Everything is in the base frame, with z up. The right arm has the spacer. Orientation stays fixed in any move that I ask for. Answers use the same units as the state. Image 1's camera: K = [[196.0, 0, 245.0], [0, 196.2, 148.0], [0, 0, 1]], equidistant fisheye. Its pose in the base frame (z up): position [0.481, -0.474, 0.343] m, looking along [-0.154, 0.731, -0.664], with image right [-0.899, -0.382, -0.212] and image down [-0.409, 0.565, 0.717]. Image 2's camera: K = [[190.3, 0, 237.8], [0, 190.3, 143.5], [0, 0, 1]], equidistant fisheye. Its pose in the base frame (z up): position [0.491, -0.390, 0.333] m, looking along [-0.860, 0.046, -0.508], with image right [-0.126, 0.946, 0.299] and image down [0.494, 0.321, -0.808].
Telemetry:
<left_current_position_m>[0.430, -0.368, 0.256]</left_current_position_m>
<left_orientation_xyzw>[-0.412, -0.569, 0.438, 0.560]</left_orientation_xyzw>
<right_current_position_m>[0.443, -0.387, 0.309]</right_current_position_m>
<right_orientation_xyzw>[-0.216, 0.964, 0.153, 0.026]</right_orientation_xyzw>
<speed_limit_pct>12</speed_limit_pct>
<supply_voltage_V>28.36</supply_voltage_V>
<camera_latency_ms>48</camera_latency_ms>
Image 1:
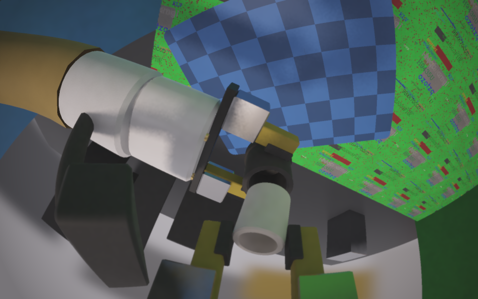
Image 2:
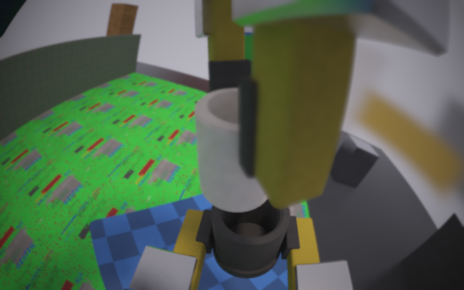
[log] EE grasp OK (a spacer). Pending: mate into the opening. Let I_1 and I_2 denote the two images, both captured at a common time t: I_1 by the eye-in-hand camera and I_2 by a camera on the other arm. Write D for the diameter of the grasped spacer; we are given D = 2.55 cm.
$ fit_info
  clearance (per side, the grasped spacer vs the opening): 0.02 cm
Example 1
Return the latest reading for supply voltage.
28.36 V

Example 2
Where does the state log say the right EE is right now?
[0.443, -0.387, 0.309]

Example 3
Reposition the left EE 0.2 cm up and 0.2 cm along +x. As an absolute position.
[0.432, -0.368, 0.258]
